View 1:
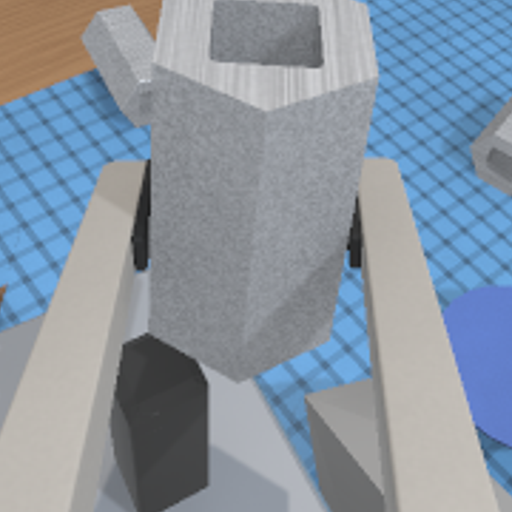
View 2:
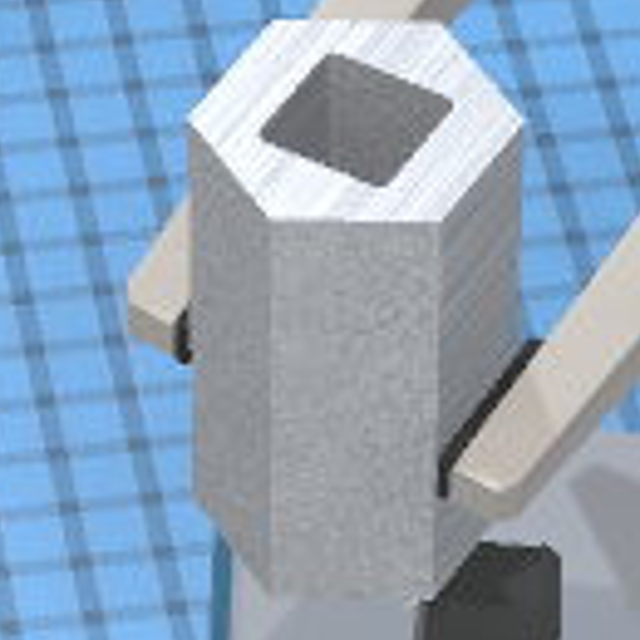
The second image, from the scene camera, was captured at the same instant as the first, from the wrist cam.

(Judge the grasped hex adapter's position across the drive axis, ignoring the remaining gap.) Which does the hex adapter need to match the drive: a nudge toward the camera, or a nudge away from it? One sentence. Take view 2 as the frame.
It needs a nudge away from the camera.
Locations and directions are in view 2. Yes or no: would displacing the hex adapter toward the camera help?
No
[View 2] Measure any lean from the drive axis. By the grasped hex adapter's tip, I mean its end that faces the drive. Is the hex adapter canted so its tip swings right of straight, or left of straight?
Right
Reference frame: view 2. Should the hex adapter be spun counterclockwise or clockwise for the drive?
Counterclockwise
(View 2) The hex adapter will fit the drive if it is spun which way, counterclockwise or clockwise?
counterclockwise
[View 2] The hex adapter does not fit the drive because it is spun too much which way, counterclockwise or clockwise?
clockwise
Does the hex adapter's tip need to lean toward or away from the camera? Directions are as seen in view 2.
It needs to lean toward the camera.
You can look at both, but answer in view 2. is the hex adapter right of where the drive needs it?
no
